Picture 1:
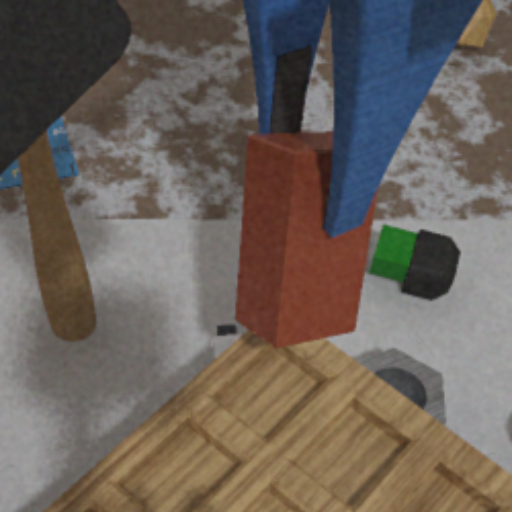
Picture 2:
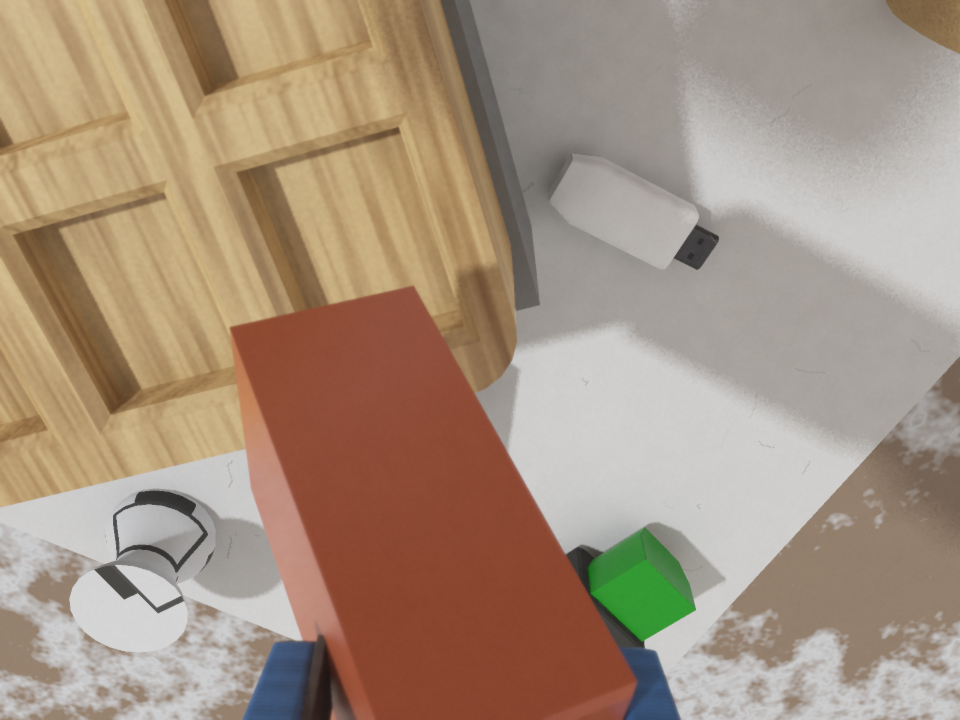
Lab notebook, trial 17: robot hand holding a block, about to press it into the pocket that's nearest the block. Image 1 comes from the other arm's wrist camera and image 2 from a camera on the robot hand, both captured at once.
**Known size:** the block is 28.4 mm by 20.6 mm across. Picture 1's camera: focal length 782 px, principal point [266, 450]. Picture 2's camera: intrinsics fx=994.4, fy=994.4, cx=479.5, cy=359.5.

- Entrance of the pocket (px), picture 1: [271, 383]
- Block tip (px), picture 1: [294, 327]
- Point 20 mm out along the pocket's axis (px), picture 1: [276, 346]
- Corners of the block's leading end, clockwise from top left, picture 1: [238, 322], [311, 309], [351, 332], [276, 348]
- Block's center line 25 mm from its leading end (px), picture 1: [304, 242]
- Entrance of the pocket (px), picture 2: [353, 258]
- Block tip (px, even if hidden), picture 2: [325, 389]
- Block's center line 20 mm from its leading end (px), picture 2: [383, 520]
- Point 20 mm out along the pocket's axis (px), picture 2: [334, 324]
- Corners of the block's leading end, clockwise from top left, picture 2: [235, 325], [405, 287], [398, 439], [254, 480]
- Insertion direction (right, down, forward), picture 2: [0.00, -0.49, 0.87]
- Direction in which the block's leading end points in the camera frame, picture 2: [-0.40, -0.68, 0.61]
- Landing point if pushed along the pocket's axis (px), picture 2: [351, 293]
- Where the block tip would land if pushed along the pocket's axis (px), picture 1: [286, 377]
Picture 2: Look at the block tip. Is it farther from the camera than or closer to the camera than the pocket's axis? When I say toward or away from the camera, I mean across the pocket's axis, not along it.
Farther
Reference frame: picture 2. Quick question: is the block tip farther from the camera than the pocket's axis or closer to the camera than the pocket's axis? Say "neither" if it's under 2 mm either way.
Farther
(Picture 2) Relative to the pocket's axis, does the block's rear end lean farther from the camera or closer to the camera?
Farther
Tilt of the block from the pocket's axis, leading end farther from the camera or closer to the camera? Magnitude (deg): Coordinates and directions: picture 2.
10° closer
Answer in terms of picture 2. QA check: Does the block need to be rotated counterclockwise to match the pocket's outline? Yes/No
Yes
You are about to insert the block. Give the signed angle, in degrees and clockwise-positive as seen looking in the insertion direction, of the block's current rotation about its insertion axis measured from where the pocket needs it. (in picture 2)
+17°
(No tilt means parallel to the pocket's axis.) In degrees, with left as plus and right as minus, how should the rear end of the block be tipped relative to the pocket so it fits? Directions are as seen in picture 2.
+28°
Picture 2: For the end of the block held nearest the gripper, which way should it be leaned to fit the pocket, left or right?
left
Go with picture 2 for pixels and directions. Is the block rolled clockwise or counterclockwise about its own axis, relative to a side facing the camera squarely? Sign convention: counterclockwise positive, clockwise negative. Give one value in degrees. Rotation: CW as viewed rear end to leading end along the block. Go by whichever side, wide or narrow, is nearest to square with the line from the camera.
-14
